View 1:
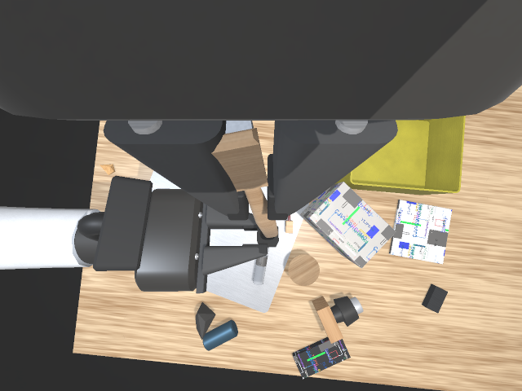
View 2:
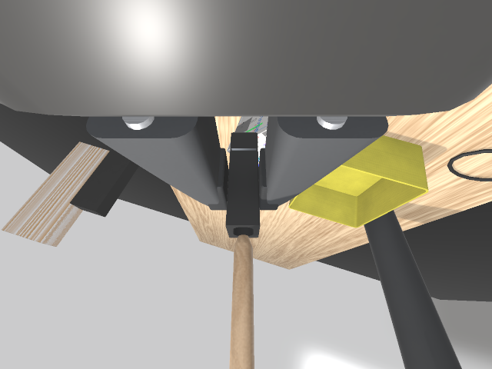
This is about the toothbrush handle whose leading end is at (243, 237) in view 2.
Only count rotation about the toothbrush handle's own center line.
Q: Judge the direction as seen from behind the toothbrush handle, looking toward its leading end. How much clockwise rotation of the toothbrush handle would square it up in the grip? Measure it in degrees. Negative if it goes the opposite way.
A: 9

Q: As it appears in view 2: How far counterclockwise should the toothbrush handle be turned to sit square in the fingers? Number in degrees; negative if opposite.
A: -9

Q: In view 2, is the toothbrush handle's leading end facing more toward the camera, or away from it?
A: Away

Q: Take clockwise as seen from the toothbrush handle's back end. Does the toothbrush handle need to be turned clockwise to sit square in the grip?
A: Yes
